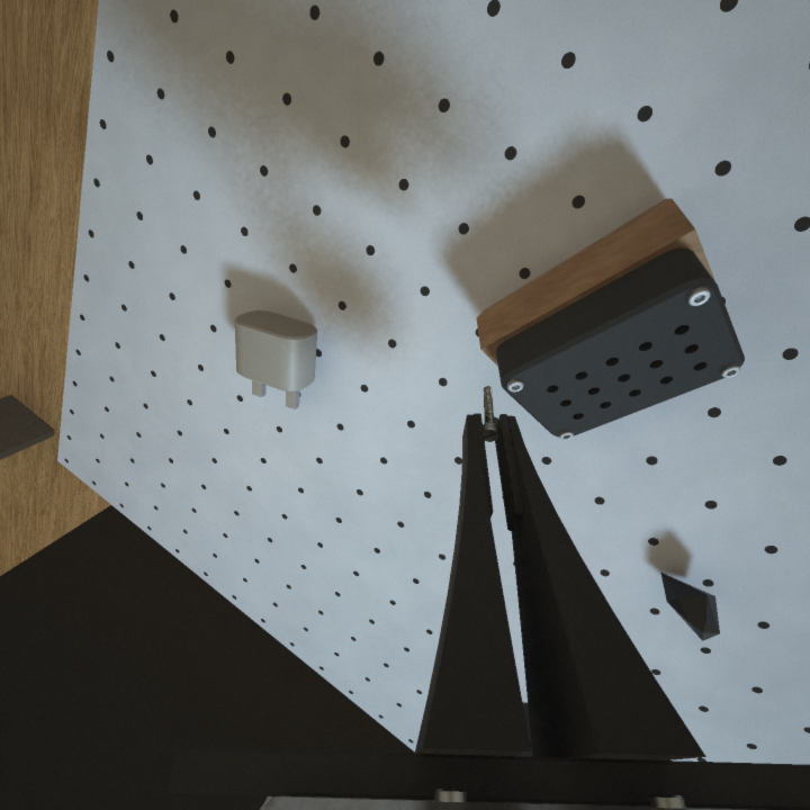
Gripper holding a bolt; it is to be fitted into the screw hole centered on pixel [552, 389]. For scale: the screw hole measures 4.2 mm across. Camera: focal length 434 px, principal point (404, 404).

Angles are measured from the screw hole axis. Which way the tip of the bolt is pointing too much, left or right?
It points too much to the right.

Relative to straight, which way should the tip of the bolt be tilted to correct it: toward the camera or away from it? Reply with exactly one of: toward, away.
toward

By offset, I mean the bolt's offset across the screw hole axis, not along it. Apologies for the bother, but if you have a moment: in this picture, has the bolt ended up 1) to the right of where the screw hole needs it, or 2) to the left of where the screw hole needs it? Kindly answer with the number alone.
2

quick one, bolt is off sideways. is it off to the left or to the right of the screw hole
to the left

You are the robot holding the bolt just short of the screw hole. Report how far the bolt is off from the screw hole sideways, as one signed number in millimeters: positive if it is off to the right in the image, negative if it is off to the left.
-21.7 mm

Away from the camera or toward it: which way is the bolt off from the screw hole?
toward

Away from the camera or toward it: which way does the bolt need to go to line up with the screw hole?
away
